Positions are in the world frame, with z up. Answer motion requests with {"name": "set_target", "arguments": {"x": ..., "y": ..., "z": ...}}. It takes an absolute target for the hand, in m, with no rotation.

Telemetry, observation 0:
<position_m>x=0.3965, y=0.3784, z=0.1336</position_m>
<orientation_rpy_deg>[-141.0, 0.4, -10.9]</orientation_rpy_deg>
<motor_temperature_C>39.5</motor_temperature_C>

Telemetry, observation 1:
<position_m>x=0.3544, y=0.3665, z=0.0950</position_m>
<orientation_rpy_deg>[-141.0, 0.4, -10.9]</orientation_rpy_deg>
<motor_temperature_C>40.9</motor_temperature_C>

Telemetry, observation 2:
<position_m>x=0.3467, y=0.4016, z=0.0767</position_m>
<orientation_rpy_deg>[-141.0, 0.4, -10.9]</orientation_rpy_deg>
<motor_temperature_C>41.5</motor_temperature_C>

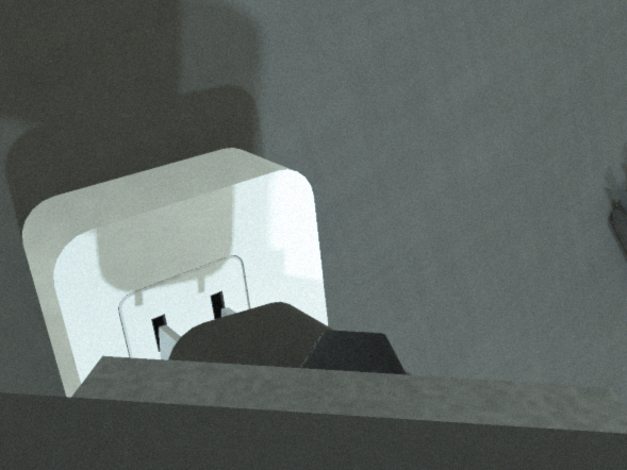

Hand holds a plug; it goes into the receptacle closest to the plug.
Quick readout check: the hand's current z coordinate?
0.0767 m
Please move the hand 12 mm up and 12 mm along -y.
{"name": "set_target", "arguments": {"x": 0.3467, "y": 0.3896, "z": 0.0887}}
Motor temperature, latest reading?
41.5 C
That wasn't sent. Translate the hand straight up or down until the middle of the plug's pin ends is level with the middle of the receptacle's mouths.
{"name": "set_target", "arguments": {"x": 0.3467, "y": 0.4016, "z": 0.0669}}
